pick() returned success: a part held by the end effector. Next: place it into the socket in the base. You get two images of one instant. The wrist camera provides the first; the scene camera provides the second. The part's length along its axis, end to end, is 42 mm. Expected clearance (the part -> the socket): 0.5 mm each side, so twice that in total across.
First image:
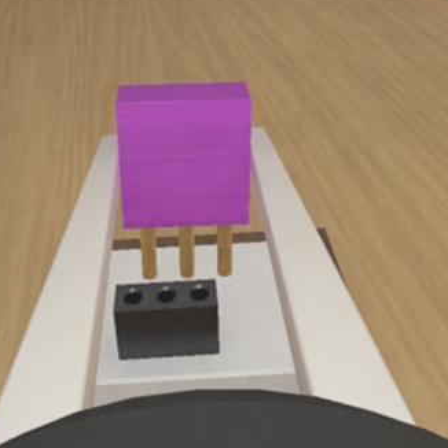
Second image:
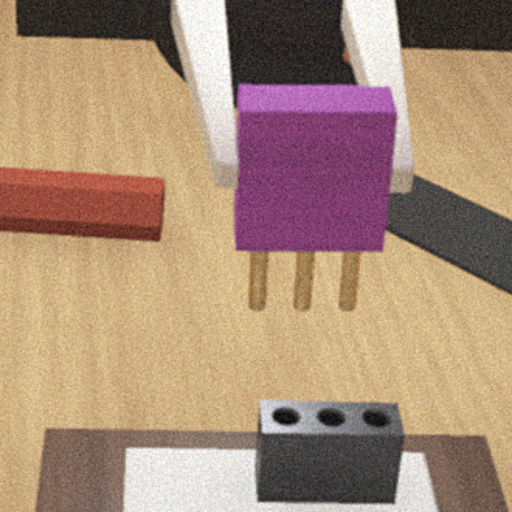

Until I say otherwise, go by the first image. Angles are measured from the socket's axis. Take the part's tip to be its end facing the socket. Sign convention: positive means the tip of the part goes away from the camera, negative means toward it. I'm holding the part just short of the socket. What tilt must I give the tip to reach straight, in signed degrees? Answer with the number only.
3
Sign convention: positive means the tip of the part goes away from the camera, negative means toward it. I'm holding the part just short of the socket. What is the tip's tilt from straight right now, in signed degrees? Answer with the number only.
-3
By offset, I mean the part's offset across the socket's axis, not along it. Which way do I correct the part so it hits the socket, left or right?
left
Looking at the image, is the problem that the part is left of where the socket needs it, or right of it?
It's right of it.
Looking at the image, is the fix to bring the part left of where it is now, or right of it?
The fix is to bring it left.
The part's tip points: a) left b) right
a
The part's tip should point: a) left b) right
b
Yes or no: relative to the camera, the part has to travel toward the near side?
No
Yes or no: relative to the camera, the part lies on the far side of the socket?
No
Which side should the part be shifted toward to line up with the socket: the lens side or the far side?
the far side
